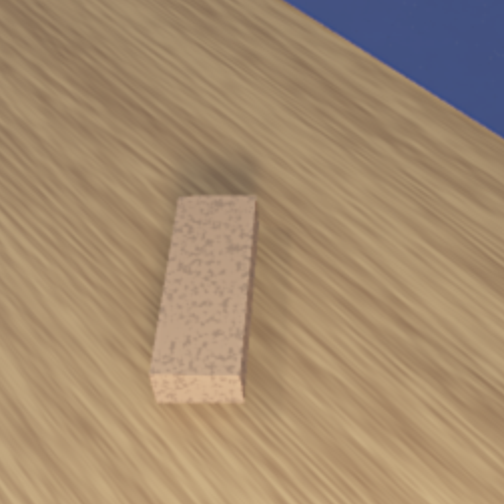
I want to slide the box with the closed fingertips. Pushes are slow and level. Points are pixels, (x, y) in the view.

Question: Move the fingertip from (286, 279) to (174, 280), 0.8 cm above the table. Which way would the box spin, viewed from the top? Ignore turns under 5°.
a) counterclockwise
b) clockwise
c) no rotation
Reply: a
